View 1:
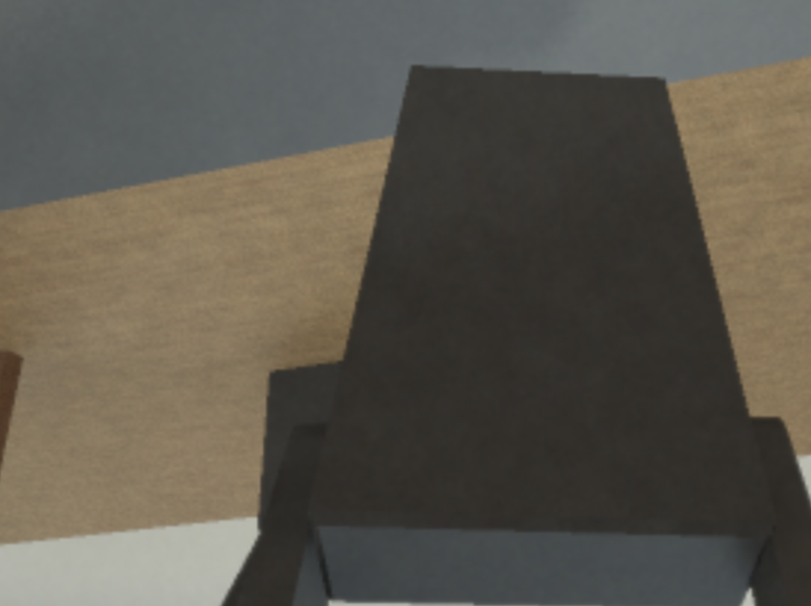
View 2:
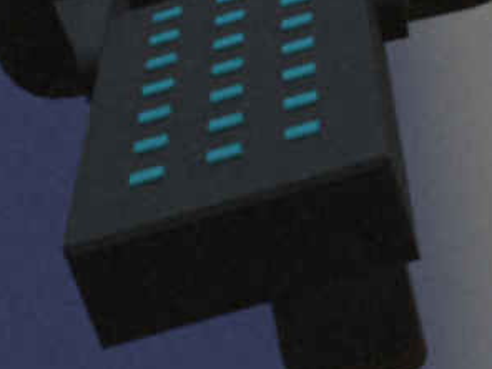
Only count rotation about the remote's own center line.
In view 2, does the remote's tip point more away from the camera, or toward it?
toward
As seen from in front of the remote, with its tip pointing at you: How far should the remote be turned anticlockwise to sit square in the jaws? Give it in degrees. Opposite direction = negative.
-4
